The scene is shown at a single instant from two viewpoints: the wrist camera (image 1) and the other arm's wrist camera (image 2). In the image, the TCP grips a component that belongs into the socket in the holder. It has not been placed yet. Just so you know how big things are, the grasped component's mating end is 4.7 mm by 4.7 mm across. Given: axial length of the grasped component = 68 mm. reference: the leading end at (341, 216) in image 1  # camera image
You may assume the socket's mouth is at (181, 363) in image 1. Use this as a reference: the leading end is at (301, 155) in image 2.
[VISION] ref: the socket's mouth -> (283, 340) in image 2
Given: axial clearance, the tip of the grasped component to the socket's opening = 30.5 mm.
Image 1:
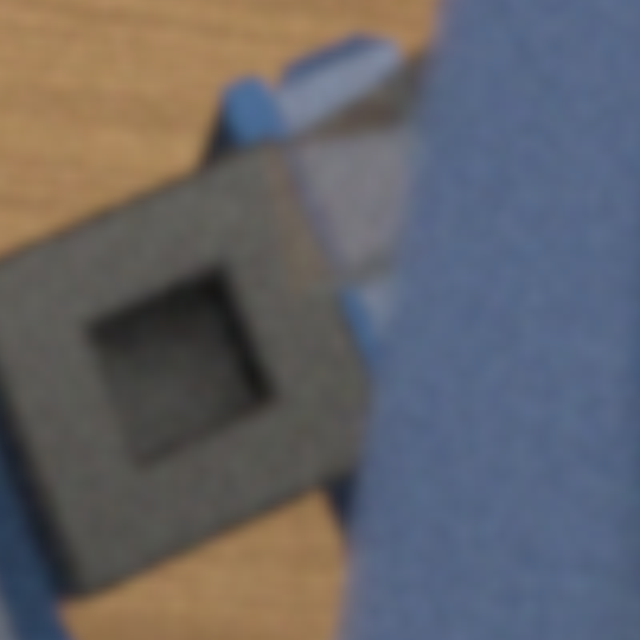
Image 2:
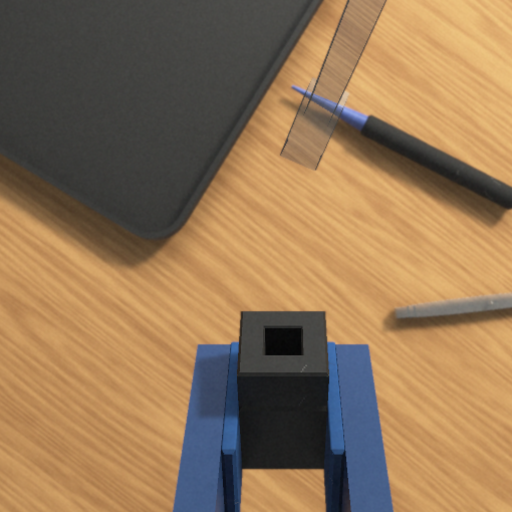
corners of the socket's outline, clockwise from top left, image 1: (87, 326), (221, 265), (275, 399), (141, 462)
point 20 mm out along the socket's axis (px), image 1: (258, 334)
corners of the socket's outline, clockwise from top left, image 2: (265, 327), (301, 327), (301, 354), (264, 354)
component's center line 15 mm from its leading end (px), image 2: (348, 45)
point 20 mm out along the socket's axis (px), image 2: (283, 233)
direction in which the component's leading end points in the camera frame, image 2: [-0.34, 0.75, 0.57]
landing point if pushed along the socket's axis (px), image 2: (298, 328)
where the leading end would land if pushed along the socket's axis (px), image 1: (212, 277)

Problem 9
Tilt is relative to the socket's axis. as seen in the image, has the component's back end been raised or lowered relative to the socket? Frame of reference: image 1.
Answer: it's been raised.

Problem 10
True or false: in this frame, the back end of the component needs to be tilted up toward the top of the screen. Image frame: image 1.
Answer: False

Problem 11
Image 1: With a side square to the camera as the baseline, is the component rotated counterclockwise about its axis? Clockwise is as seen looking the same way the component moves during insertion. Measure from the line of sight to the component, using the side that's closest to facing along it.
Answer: no

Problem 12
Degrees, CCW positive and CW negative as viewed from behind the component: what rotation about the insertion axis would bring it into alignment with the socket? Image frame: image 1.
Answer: 13°

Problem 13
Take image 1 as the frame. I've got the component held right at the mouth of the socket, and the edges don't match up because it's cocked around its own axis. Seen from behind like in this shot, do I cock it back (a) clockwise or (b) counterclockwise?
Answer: b

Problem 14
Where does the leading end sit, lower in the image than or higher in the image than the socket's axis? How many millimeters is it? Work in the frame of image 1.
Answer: higher, 3.1 mm

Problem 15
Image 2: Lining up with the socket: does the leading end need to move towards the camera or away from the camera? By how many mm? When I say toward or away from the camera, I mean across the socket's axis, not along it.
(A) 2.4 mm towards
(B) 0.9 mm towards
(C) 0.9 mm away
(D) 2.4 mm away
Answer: A
